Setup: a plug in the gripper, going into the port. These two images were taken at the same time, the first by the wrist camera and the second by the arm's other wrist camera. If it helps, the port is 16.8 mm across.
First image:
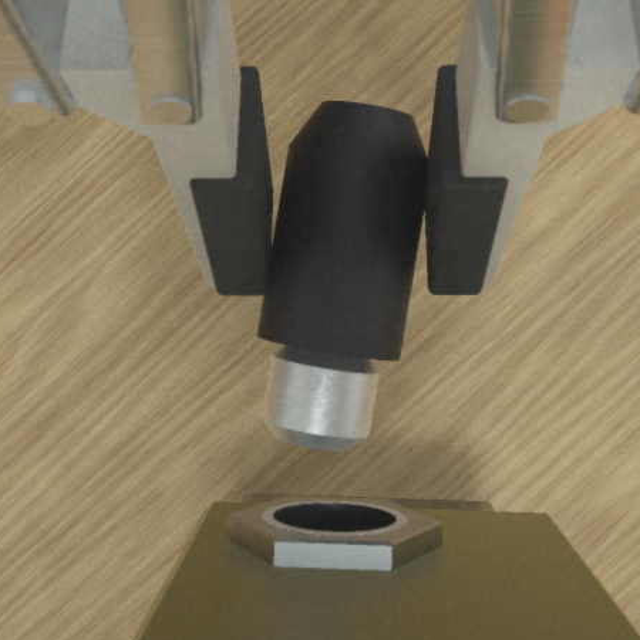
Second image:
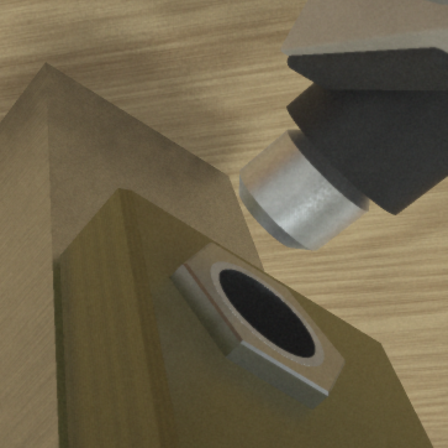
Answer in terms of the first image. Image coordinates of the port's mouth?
[334, 516]
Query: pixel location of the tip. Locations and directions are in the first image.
[312, 441]
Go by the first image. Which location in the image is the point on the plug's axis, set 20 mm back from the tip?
[335, 307]
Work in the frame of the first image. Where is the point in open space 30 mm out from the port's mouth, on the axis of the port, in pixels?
[341, 295]
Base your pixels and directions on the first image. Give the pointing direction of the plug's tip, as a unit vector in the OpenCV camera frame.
[-0.16, 0.99, -0.05]
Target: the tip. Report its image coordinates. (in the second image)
[266, 218]
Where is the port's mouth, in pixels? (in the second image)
[266, 311]
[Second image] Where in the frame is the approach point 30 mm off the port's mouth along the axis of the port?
[422, 162]
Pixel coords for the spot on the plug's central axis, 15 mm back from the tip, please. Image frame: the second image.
[346, 154]
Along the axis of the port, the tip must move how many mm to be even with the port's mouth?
8 mm
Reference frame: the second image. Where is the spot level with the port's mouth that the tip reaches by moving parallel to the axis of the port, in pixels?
[231, 254]
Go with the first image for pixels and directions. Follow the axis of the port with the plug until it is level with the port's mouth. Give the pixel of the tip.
[310, 496]
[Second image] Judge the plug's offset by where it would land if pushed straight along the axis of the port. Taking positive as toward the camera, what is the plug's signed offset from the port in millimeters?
-9 mm
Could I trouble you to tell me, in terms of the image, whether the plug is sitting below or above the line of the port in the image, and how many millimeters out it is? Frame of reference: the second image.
Above, 9 mm
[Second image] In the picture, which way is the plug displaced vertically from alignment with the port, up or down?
Up
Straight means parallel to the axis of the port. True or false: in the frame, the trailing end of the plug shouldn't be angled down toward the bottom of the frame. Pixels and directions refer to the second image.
True
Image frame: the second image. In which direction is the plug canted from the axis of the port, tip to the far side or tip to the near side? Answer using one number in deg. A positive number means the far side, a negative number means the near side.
-4
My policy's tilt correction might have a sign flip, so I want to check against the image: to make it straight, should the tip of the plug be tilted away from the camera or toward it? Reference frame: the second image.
The tip should be tilted away from the camera.
